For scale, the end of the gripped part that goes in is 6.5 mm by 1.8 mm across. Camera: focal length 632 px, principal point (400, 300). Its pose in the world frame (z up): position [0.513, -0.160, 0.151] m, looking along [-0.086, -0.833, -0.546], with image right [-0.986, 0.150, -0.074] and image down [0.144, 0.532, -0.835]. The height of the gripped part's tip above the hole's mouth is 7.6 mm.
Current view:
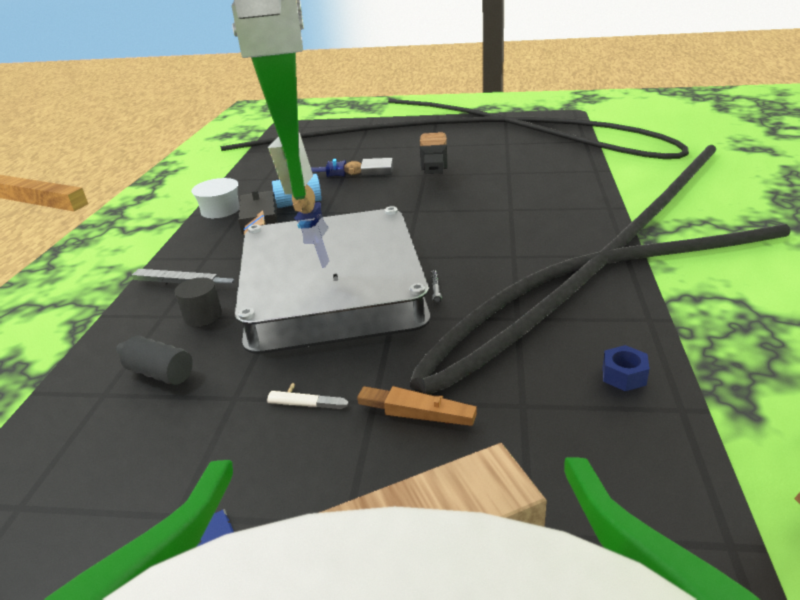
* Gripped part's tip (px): (325, 264)
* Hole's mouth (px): (335, 277)
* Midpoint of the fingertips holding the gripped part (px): (299, 188)
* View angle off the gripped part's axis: 60.0 degrees
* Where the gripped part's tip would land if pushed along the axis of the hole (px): (328, 278)
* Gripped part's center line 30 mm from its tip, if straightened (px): (316, 204)
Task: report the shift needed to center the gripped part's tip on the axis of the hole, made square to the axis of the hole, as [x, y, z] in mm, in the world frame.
[-3.5, 0.0, 0.0]
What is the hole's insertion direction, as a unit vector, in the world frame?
[0.00, 0.00, -1.00]
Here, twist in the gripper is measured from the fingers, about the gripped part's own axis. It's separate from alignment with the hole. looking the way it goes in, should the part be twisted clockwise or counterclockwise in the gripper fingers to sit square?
counterclockwise
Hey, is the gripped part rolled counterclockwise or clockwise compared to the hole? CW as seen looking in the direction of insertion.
Clockwise
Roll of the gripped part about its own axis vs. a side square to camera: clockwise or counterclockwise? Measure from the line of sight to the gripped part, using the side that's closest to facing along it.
Clockwise
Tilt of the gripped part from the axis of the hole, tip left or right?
Right
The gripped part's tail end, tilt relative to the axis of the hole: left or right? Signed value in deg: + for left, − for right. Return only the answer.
+8.2
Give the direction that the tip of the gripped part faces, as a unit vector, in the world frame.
[-0.14, -0.03, -0.99]
